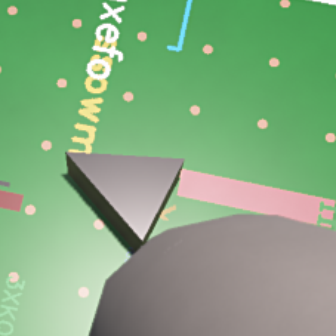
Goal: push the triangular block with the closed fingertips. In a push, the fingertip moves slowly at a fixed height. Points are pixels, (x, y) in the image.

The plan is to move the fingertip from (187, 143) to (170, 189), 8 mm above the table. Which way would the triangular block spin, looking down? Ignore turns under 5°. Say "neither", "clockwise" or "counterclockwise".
clockwise
